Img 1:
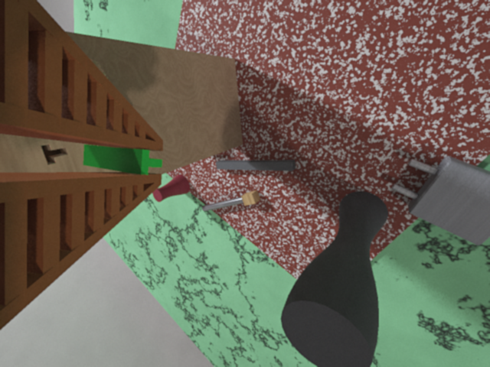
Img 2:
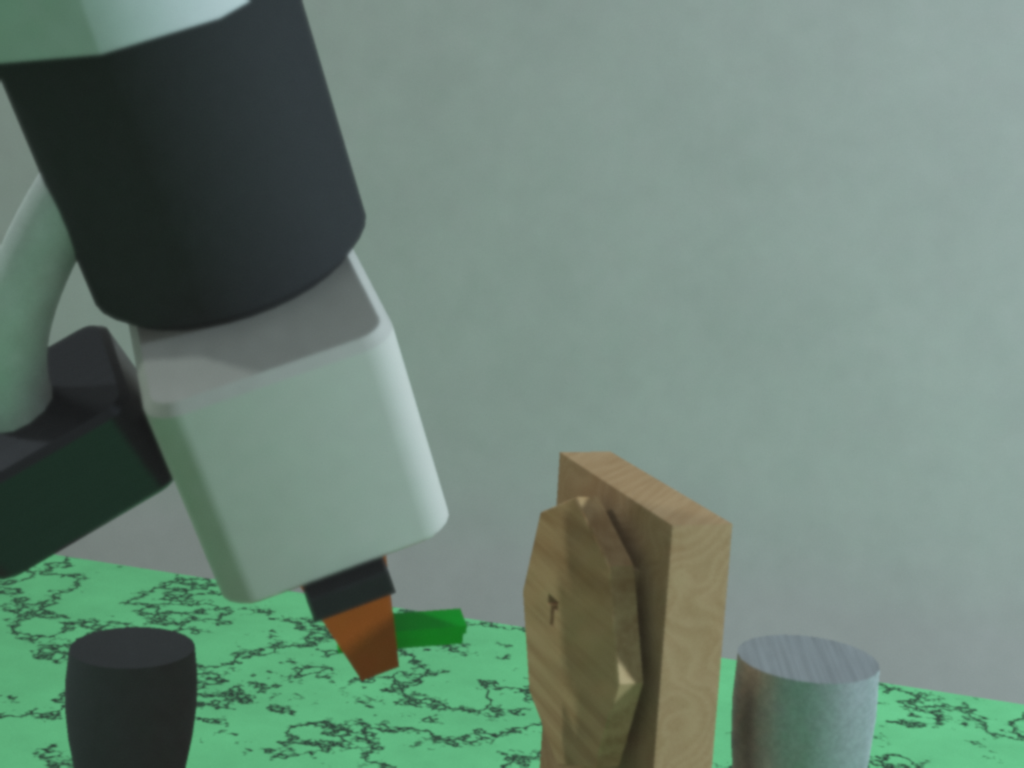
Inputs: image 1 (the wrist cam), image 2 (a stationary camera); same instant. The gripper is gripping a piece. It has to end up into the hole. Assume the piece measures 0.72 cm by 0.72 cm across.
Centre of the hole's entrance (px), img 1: x=56, y=153
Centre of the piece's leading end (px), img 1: x=94, y=155
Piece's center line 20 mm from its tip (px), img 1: x=129, y=160
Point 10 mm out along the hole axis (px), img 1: x=66, y=154
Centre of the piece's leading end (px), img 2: x=462, y=628
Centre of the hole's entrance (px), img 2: x=552, y=611
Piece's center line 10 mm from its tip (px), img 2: x=422, y=631
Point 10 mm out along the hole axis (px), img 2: x=514, y=613
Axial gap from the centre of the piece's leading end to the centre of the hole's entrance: 0.0229 m
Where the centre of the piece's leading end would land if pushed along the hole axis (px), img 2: x=550, y=624
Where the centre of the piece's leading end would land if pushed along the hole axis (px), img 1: x=66, y=153
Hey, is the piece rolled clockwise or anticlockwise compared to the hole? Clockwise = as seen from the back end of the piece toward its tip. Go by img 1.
Clockwise
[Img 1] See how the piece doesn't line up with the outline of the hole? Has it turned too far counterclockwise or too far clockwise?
clockwise
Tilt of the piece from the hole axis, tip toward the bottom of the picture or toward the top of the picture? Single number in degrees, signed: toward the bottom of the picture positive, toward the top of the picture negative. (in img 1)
-1.3
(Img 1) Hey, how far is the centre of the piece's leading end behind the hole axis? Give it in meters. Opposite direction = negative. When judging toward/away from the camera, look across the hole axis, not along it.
0.0036
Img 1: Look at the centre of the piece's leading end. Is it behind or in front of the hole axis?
Behind
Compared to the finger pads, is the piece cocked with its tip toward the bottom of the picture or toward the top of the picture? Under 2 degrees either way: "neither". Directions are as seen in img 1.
Up
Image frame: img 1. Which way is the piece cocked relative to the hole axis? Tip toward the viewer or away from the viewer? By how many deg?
Toward, 3.1 degrees
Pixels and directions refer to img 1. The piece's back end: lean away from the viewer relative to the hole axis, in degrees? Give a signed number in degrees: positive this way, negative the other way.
3.1
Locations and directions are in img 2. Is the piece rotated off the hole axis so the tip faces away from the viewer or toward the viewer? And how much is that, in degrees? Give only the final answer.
Toward, 3.0 degrees
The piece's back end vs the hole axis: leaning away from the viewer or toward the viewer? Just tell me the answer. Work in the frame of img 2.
Away
